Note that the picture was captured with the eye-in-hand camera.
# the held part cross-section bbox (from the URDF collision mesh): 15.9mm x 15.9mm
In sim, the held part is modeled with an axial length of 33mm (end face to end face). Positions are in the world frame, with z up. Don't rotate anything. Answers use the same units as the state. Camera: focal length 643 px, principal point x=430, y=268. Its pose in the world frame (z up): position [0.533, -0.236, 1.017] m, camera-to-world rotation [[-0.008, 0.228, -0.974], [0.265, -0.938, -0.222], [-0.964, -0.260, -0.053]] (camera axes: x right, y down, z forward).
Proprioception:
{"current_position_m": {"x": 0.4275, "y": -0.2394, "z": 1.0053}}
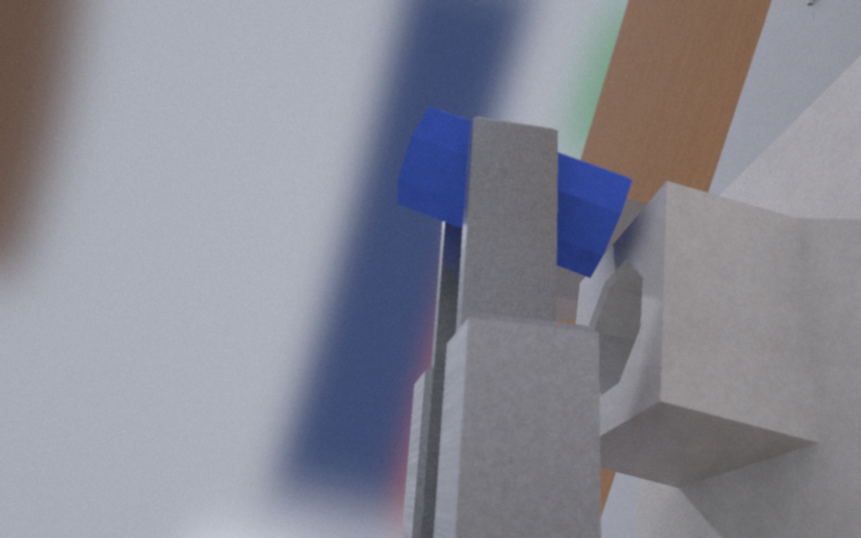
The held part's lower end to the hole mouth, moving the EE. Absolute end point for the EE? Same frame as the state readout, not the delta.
{"x": 0.4349, "y": -0.2531, "z": 1.0025}
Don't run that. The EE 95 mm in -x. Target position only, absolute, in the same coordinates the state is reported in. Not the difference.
{"x": 0.3325, "y": -0.2394, "z": 1.0053}
